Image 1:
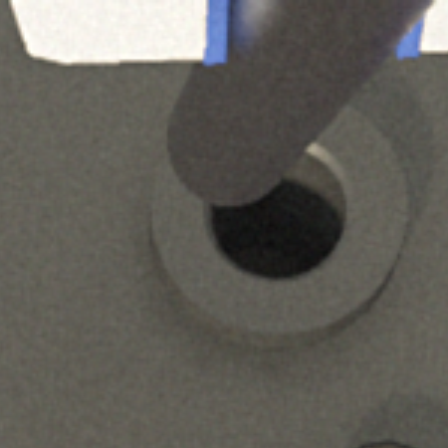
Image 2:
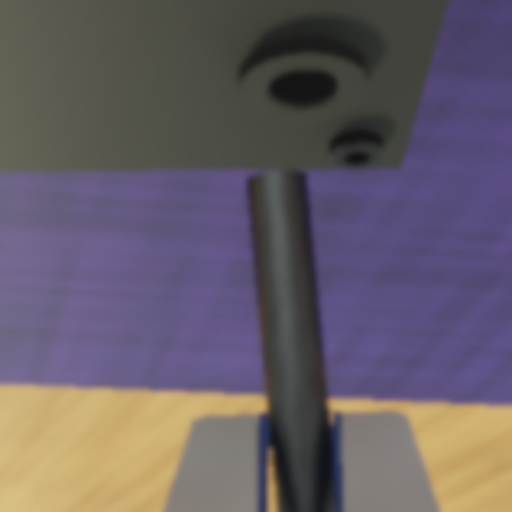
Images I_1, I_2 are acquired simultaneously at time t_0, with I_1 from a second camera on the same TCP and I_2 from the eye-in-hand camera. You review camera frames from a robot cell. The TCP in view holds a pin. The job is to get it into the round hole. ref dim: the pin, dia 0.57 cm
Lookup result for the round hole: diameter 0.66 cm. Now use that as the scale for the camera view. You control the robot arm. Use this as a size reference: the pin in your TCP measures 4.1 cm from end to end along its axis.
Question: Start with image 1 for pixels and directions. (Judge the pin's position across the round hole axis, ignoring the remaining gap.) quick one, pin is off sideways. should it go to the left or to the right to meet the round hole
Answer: to the right
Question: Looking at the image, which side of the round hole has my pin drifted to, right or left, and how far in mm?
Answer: Left, 2.8 mm
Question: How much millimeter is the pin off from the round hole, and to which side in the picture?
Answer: 2.8 mm to the left
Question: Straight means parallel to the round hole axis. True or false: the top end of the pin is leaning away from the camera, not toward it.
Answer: False
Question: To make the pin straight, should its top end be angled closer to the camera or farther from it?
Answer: It should be angled farther from the camera.
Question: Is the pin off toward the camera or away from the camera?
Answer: toward the camera
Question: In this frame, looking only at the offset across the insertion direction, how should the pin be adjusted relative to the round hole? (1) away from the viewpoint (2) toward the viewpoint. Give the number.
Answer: 1
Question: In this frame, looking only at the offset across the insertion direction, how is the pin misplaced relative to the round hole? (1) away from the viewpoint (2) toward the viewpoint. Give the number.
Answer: 2
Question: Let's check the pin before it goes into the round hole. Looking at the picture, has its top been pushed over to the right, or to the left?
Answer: Right
